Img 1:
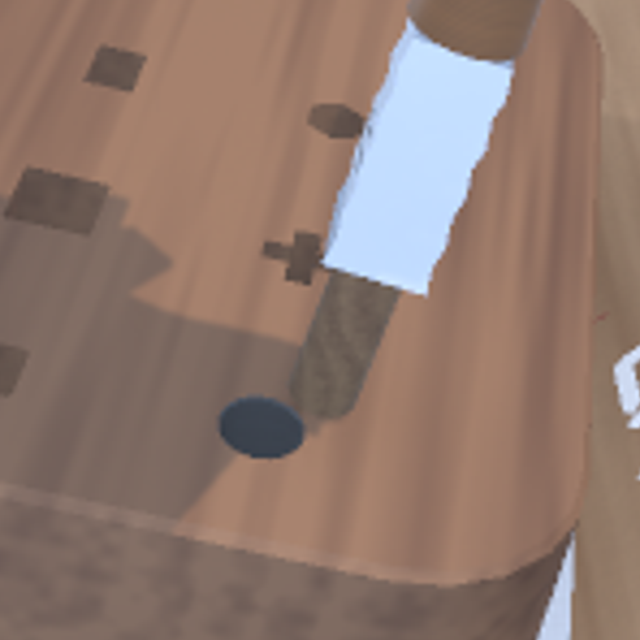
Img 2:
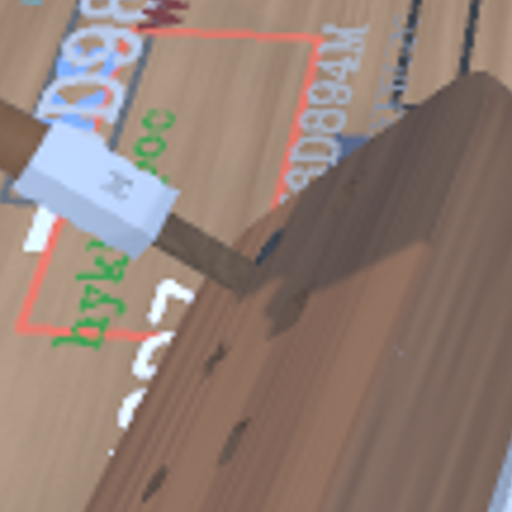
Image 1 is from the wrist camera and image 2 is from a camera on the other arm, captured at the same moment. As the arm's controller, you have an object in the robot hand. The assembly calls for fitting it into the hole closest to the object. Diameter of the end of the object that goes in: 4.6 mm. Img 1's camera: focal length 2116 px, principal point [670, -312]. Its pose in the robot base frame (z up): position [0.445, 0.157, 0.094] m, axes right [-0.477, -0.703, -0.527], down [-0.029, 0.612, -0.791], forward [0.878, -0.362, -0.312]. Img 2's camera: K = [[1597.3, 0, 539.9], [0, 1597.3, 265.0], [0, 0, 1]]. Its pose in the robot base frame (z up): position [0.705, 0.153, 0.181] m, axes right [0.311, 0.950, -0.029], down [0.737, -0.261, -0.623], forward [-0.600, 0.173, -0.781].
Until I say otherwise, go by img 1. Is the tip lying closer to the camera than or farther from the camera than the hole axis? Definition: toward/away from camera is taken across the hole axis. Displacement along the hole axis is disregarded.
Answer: Farther
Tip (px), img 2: [243, 276]
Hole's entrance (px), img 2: [269, 246]
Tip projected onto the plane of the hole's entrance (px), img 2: [245, 278]
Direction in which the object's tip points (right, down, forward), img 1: [-0.36, 0.88, 0.31]
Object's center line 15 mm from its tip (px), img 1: [394, 208]
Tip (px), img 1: [321, 394]
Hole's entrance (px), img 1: [261, 427]
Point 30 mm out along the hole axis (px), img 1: [370, 28]
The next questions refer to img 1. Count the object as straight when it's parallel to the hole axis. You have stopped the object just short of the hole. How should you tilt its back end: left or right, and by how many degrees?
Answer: Left, 5°
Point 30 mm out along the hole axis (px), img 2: [64, 102]
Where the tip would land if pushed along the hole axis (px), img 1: [320, 398]
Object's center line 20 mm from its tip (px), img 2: [100, 192]
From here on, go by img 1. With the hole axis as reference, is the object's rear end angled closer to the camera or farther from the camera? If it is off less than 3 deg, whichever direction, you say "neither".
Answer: neither
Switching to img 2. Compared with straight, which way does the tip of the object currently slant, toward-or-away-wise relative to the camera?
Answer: Toward the camera
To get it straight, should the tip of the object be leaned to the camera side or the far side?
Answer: Lean it 3° to the far side.
